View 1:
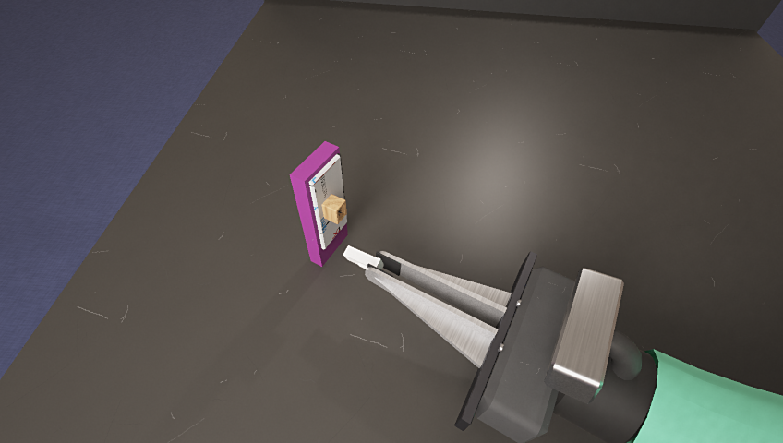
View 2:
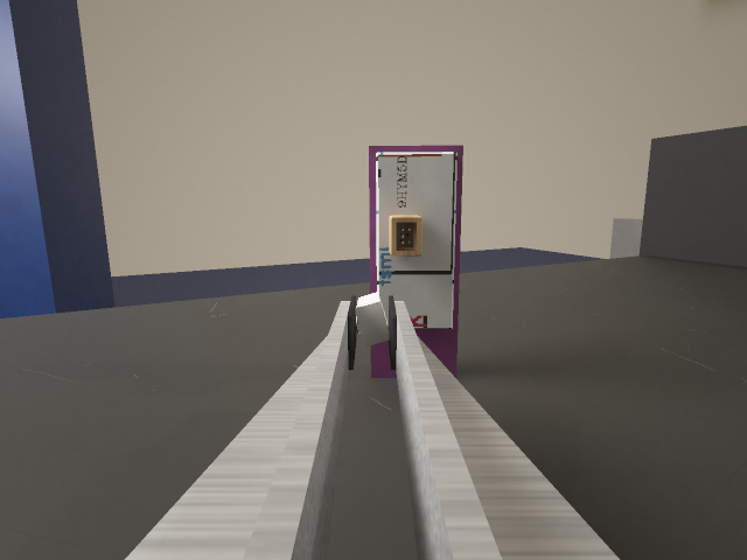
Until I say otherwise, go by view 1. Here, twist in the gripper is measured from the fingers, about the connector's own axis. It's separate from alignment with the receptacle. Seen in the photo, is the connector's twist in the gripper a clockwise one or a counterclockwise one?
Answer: It's a counterclockwise twist.
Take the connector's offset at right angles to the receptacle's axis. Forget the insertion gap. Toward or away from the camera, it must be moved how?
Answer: Toward the camera
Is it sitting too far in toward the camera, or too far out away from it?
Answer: Too far out away from it
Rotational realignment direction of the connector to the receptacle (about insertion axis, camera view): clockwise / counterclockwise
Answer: clockwise
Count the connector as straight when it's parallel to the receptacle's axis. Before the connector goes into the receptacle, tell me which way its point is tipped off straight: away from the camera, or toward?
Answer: Away
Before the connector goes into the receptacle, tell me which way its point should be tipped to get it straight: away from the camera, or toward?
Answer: Toward
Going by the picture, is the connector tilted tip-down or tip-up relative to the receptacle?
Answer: tip-down
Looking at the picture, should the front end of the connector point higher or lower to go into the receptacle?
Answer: higher
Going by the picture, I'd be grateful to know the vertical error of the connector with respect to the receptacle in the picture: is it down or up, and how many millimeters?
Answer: Down, 24.2 mm
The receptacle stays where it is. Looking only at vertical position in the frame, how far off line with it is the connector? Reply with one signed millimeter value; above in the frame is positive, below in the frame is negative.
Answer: -24.2 mm
